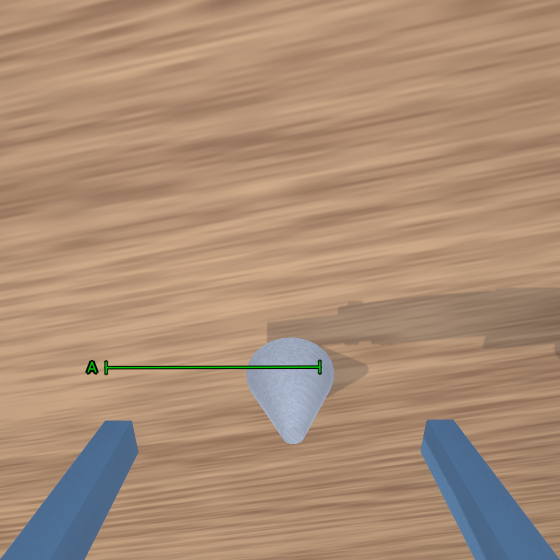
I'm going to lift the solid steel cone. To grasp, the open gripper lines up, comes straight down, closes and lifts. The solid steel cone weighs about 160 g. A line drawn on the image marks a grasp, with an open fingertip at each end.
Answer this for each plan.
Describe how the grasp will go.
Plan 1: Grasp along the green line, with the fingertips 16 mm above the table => A finger catches its edge, and pushes it aside.
